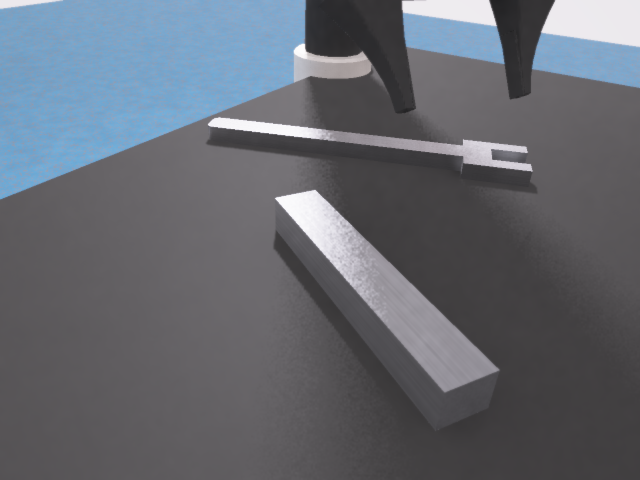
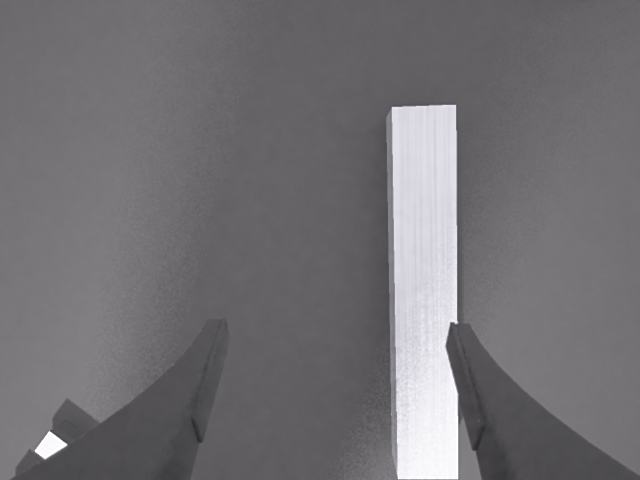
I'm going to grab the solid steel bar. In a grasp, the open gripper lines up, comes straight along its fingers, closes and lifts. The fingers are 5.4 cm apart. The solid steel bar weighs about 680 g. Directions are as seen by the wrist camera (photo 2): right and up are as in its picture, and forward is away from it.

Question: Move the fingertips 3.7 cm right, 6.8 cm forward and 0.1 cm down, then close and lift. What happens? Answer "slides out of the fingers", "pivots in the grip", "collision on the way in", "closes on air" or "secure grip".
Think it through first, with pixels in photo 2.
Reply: Open fingertips: [356, 297] and [491, 299]
Their height above the table: 2.9 cm
Way in: clear.
Between the pads: nothing. They close 0.7 cm short of it.
Answer: closes on air

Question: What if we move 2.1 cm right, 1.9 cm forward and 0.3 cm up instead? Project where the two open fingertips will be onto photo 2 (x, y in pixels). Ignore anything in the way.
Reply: [312, 306] and [498, 310]

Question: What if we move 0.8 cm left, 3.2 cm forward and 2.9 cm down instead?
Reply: [223, 398] and [391, 402]

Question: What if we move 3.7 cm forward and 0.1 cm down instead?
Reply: [251, 310] and [414, 312]

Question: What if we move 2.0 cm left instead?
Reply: [148, 329] and [364, 333]

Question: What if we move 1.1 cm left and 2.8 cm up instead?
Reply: [184, 216] and [402, 217]

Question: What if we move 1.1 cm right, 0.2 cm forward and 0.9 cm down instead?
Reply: [273, 363] and [489, 368]

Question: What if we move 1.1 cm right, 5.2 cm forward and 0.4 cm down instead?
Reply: [289, 310] and [437, 312]

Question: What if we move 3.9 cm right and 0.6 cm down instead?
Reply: [383, 353] and [605, 358]
